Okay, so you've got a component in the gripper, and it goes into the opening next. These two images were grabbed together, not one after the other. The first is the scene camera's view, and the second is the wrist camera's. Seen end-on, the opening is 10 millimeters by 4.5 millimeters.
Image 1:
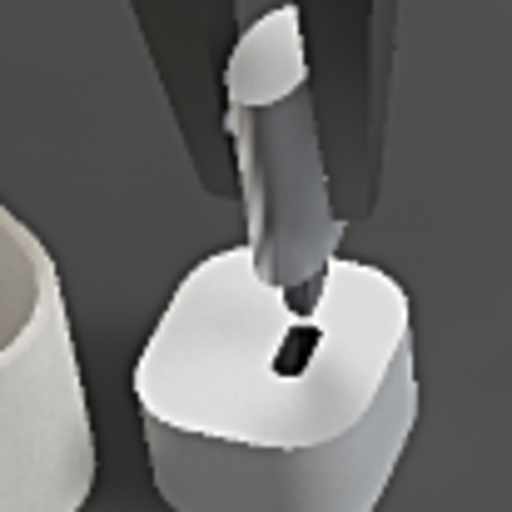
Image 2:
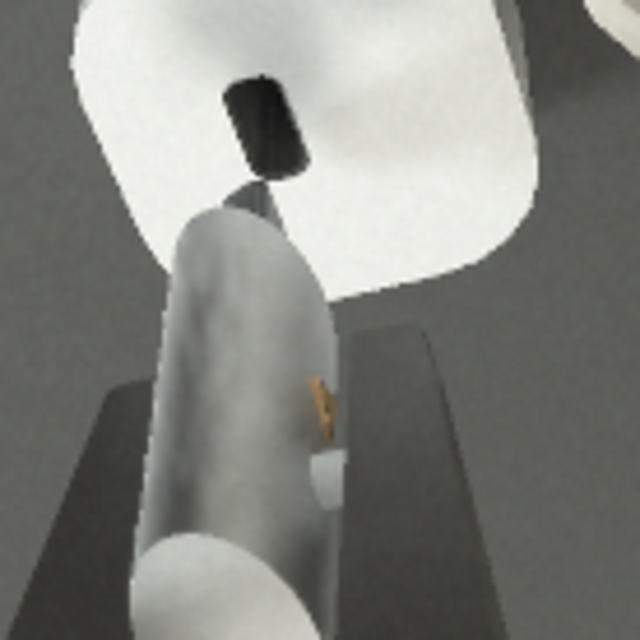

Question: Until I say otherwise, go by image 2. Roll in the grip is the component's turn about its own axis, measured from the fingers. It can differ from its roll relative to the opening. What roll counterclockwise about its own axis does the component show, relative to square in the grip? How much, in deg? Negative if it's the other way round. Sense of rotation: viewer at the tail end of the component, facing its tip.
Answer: 0
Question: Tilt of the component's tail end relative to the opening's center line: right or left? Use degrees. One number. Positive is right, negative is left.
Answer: 0
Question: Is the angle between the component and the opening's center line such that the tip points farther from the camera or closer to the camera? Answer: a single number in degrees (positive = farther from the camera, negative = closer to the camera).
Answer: 0
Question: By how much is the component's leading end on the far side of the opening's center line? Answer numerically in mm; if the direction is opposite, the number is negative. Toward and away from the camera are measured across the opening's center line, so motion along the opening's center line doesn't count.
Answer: 4
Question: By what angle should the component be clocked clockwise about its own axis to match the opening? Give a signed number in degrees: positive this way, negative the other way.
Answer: 0
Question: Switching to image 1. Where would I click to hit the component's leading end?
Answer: [308, 306]
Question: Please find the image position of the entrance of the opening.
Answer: [296, 350]
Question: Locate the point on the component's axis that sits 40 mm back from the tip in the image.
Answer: [281, 101]
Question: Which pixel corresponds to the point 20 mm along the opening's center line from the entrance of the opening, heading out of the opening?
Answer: [282, 253]
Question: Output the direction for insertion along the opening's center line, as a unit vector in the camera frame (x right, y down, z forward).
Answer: [0.02, 0.70, 0.72]
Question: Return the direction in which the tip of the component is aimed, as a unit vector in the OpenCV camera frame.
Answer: [0.02, 0.70, 0.72]
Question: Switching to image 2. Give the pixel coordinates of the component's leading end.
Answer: [262, 207]
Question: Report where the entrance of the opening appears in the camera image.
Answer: [266, 129]
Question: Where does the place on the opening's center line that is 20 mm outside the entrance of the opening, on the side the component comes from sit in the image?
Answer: [256, 273]
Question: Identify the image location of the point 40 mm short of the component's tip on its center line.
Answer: [237, 555]
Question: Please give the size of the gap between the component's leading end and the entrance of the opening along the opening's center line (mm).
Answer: 6 mm
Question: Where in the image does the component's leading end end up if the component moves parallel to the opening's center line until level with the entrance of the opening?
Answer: [265, 165]
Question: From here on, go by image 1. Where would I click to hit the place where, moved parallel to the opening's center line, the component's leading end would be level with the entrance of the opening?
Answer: [312, 335]
